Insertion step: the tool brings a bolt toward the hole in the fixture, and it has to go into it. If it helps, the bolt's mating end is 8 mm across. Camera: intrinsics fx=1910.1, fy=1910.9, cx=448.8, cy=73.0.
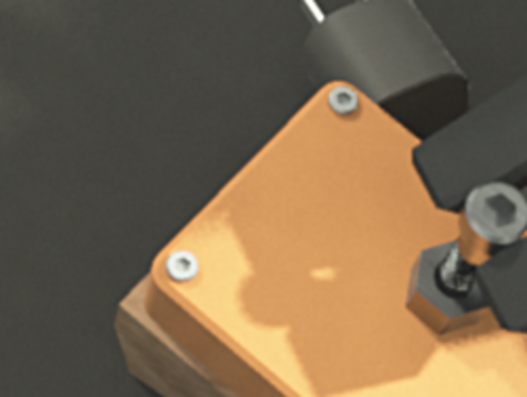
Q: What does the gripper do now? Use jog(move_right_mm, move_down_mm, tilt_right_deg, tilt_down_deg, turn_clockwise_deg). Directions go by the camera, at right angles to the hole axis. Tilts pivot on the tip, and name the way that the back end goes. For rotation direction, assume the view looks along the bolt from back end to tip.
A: jog(0.0, 0.0, 0, 0, 0)

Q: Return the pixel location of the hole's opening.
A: (455, 278)

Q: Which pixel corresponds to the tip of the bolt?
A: (459, 272)

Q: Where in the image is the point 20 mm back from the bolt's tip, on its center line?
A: (484, 234)

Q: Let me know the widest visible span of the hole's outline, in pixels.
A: 45 px

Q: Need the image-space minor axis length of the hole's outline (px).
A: 41 px

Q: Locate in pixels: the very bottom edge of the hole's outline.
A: (455, 299)

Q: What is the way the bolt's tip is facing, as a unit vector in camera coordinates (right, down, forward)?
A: [-0.23, 0.45, 0.86]

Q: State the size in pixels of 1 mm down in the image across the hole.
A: 4.7

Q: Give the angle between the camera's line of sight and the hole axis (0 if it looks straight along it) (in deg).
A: 25.3 degrees

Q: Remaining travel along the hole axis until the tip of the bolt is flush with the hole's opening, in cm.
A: 0.3 cm

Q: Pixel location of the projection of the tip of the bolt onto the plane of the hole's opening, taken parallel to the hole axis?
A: (455, 277)
